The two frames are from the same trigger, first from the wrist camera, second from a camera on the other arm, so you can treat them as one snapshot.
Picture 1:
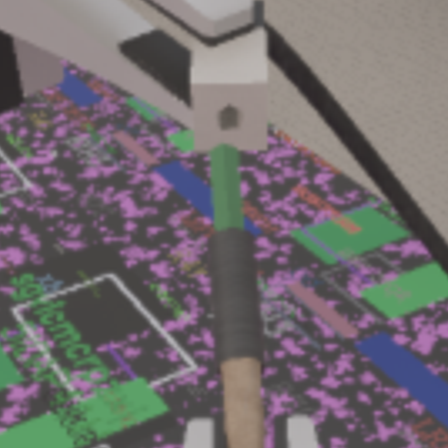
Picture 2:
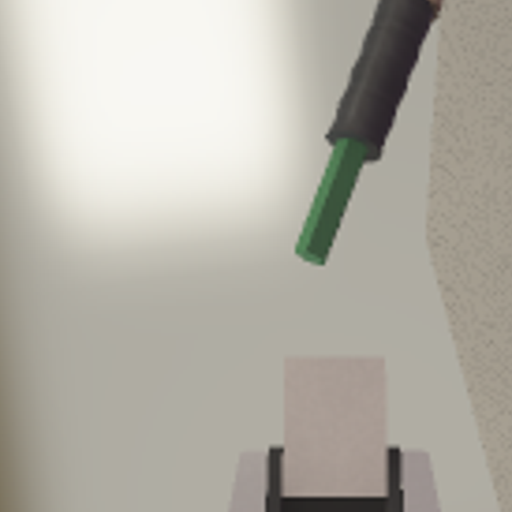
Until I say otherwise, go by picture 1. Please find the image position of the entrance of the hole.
(230, 118)
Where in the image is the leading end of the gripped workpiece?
(223, 151)
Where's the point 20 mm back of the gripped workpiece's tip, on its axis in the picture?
(234, 281)
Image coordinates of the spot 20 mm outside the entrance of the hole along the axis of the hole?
(230, 202)
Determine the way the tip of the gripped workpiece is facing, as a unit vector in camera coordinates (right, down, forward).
[-0.07, -0.94, 0.33]
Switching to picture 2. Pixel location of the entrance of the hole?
(334, 366)
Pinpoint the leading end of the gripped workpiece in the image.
(310, 258)
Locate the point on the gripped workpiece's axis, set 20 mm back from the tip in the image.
(371, 100)
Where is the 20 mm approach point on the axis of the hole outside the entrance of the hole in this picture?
(334, 193)
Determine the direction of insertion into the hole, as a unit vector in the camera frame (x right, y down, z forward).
[0.00, 1.00, -0.07]
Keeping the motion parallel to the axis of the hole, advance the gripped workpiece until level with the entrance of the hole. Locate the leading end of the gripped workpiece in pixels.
(310, 365)
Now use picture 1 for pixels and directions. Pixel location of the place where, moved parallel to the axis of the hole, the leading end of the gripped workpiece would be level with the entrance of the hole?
(223, 101)
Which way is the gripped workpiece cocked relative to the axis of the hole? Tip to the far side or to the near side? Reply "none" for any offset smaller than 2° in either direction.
Near side
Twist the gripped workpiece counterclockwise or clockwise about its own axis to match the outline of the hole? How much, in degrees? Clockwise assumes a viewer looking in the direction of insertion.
Can't tell exactly from this view: probably between 22° clockwise and 8° counterclockwise. I'd look again from closer, or from another side.
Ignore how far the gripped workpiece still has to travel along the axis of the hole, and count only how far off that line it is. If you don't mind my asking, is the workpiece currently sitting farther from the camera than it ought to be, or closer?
closer
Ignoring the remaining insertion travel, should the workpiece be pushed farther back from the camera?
Yes.
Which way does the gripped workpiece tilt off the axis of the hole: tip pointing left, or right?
Left
